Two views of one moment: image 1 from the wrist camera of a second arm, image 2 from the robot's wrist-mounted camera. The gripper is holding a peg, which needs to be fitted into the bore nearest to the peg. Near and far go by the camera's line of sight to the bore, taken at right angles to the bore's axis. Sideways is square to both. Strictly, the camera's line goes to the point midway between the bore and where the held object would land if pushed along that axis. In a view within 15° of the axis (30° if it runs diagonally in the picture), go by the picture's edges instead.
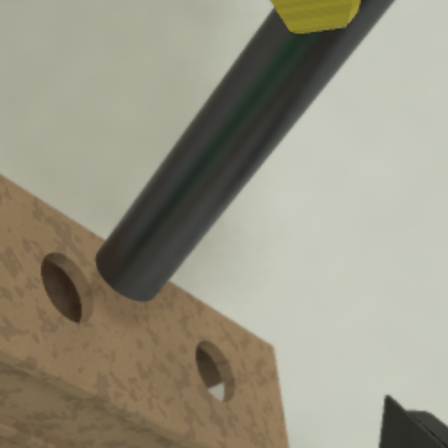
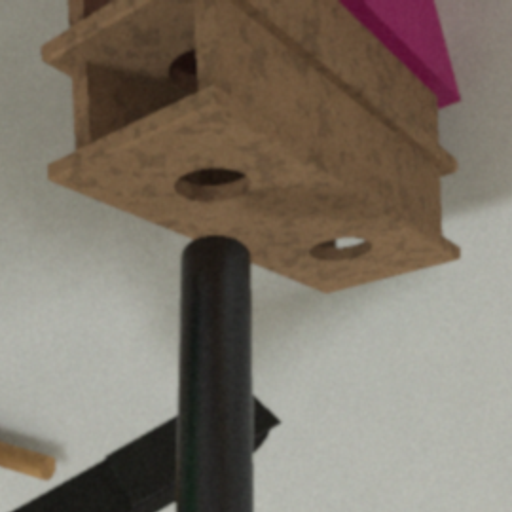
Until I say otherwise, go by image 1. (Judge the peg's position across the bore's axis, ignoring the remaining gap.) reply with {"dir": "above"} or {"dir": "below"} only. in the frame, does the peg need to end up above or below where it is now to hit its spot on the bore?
{"dir": "above"}

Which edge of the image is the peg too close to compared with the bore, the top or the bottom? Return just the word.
bottom

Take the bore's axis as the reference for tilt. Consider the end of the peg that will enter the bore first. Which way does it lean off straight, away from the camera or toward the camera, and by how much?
Away from the camera, 6.6°

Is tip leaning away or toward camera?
away

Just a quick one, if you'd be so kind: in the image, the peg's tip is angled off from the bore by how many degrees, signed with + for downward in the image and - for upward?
+19.2°

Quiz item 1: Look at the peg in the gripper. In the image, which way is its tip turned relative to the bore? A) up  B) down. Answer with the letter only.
B
